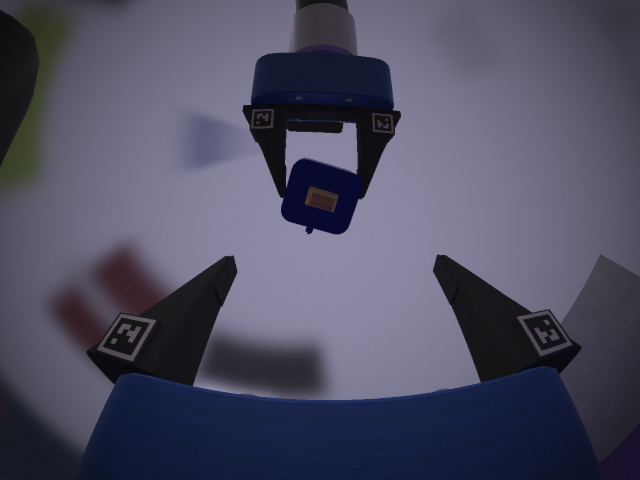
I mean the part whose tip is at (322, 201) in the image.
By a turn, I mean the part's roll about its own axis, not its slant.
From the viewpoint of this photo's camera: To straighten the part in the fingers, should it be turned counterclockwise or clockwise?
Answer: counterclockwise
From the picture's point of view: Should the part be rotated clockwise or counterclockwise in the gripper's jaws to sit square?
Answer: counterclockwise
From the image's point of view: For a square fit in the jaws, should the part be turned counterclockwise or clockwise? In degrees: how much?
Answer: counterclockwise, 15°
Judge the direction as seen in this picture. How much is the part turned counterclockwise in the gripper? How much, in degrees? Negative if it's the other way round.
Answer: -15
